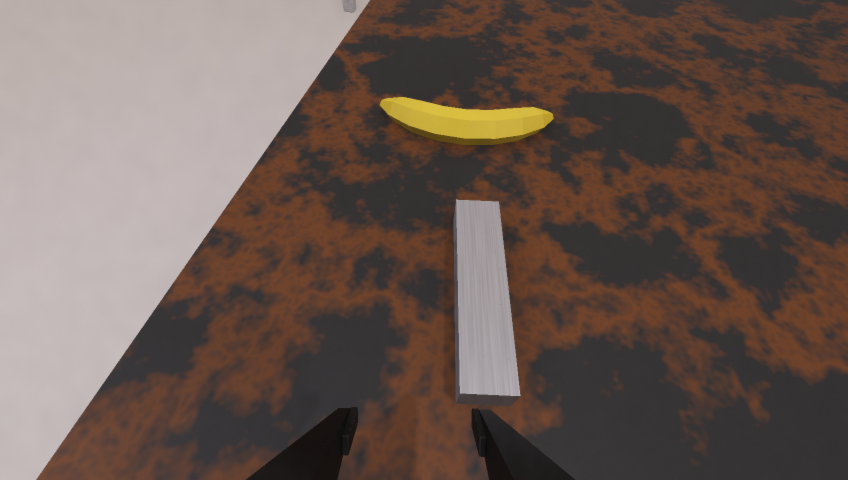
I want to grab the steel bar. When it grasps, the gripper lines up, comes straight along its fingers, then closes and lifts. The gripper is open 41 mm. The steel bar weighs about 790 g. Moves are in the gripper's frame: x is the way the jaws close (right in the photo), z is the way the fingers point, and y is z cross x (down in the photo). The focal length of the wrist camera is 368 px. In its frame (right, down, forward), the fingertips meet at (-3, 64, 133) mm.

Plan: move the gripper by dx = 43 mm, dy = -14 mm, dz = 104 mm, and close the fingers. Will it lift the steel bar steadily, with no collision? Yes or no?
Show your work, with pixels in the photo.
Open fingertips: (451, 307) and (515, 308)
Their height above the table: 11 mm
Way in: clear.
The fingers overlap it by 19 mm from their tips.
Width at the pads: 31 mm
Once gripped, the pads press on it head-on.
Weight: about 790 g
Center of mass: (480, 289)
The pads can hold that.
Answer: Yes

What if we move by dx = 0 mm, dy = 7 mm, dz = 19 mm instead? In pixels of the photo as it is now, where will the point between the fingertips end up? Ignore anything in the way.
(414, 407)

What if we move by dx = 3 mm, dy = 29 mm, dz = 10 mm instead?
(421, 474)

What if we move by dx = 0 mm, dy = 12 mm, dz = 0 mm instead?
(414, 448)

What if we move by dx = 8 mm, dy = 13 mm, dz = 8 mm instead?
(436, 437)

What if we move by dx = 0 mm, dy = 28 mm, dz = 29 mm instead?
(414, 442)

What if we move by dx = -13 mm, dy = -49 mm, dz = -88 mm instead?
(296, 418)

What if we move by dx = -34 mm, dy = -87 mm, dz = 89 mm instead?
(361, 189)

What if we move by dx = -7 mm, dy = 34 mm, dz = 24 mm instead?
(397, 461)
